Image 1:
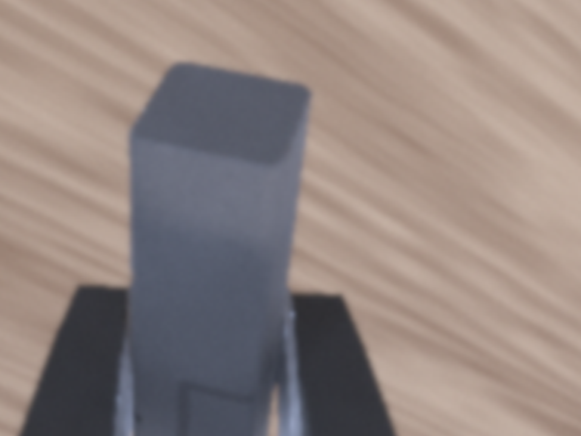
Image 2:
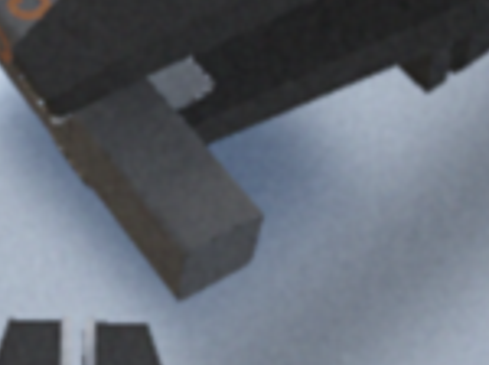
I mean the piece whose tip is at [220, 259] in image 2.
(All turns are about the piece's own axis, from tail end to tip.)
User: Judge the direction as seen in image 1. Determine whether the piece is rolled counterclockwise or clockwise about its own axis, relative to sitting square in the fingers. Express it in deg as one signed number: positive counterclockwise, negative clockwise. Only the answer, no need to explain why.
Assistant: -16
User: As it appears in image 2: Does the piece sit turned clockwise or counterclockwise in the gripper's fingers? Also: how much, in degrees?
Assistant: Clockwise, 16°
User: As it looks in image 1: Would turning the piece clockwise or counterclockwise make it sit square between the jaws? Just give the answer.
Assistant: Counterclockwise
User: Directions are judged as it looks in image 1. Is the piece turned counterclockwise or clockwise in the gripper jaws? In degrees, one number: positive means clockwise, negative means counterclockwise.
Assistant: 16
